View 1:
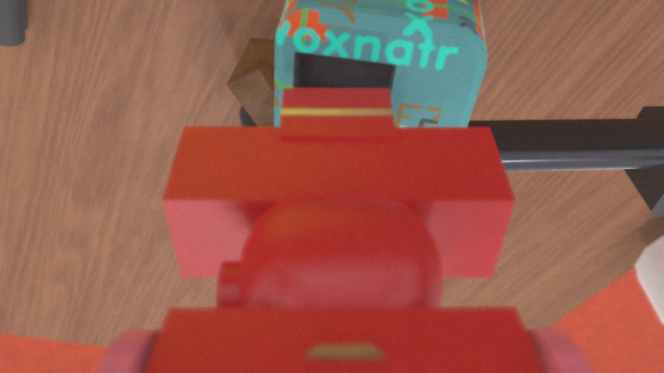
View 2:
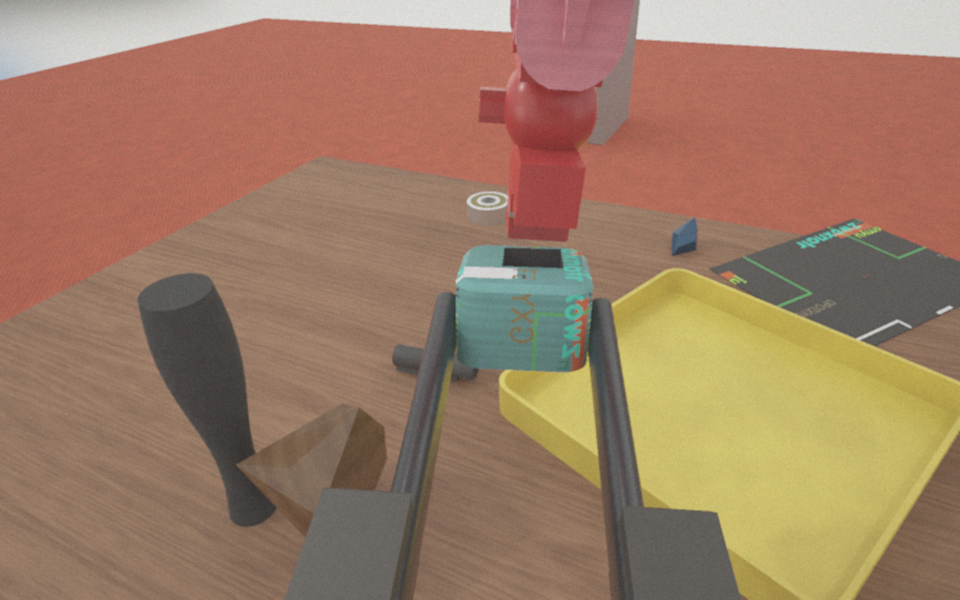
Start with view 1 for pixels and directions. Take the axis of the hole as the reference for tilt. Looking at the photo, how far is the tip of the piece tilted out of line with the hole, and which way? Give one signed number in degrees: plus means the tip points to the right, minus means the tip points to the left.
-6.3°
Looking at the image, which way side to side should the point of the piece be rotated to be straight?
Right
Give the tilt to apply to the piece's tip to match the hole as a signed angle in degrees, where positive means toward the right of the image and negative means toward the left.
+6.3°
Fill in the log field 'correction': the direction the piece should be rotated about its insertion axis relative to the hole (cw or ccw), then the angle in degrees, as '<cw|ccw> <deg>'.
cw 4.2
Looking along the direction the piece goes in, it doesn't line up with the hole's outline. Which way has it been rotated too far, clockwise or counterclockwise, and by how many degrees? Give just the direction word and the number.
counterclockwise 4.2
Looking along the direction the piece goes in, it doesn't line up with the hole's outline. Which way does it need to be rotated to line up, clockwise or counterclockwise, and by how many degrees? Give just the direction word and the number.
clockwise 4.2
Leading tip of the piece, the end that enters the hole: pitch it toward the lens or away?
Toward the lens
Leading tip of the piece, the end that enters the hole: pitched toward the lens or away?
Away
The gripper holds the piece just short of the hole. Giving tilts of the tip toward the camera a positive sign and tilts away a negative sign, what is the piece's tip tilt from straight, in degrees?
-3.9°
